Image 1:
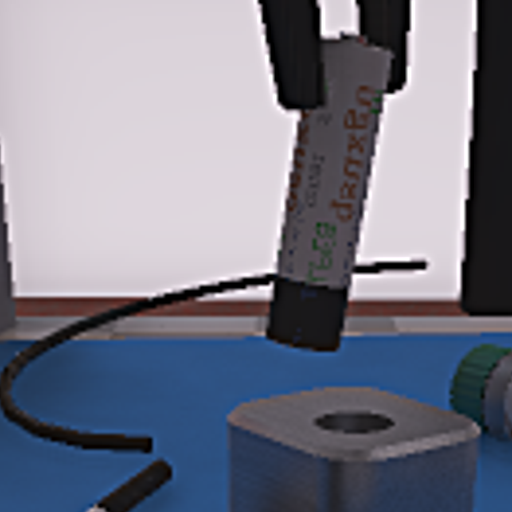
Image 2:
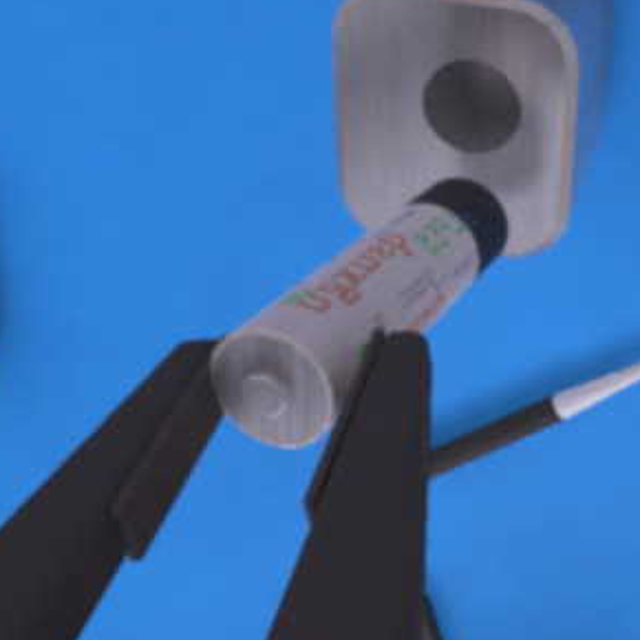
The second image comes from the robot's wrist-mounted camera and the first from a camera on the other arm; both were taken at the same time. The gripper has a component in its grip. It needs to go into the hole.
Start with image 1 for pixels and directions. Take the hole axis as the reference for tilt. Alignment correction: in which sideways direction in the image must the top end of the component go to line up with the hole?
Left
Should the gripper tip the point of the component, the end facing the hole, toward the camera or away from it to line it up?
Away from it
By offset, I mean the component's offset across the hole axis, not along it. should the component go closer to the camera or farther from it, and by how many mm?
closer to the camera, 9.1 mm
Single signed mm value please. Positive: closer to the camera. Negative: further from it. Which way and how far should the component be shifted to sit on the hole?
9.1
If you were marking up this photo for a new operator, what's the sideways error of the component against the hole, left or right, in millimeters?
Left, 10.1 mm
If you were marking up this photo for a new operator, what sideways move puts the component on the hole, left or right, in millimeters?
Right, 10.1 mm
